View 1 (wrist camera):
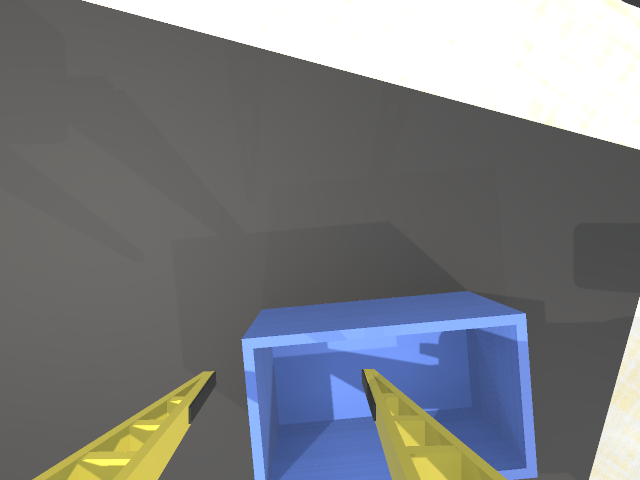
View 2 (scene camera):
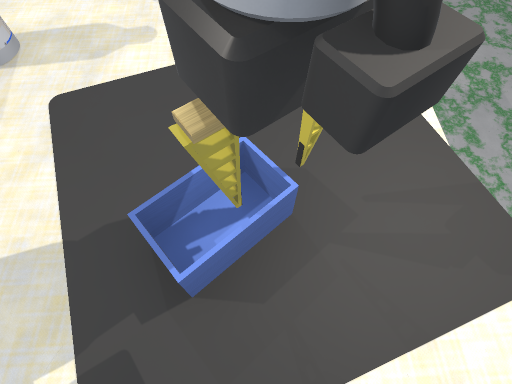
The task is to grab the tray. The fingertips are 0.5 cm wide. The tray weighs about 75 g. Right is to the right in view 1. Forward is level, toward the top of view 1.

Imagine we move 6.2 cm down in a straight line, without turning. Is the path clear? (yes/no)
no
